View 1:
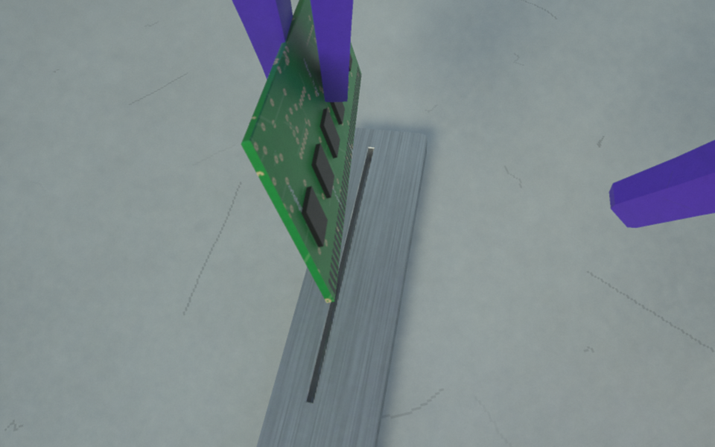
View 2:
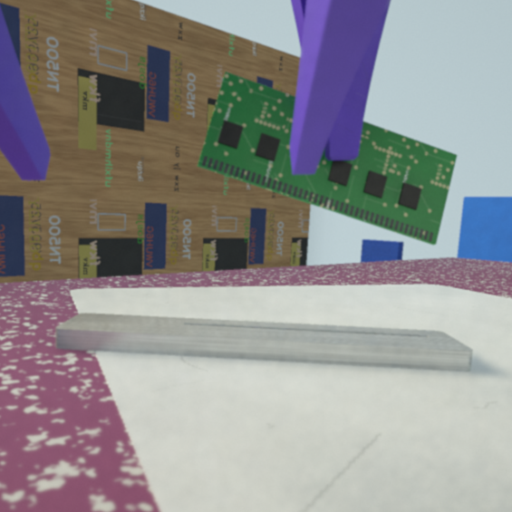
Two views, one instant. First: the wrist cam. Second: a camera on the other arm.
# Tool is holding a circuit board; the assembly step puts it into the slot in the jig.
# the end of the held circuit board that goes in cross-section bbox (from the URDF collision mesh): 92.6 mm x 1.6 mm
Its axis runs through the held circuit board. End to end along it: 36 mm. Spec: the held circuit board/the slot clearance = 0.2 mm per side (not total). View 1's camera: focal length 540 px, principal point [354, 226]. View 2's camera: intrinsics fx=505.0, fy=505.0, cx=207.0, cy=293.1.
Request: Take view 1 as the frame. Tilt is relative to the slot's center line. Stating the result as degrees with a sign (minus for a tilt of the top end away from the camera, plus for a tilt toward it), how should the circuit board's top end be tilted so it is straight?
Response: +18°
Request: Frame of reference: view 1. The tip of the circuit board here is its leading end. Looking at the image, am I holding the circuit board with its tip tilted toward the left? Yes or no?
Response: No
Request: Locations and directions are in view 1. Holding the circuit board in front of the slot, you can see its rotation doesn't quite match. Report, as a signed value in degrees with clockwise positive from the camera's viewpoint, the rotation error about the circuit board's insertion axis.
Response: -11 degrees
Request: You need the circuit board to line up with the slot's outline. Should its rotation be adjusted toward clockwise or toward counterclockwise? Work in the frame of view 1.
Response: It should be adjusted toward clockwise.
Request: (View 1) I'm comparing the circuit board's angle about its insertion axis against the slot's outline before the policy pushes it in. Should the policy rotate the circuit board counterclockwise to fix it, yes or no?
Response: No.
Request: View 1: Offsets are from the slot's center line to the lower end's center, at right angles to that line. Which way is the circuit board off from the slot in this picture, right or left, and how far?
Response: Right, 6.1 mm
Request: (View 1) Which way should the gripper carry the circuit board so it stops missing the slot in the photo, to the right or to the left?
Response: It should carry it to the left.
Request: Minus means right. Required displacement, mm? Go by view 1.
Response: 6.1 mm
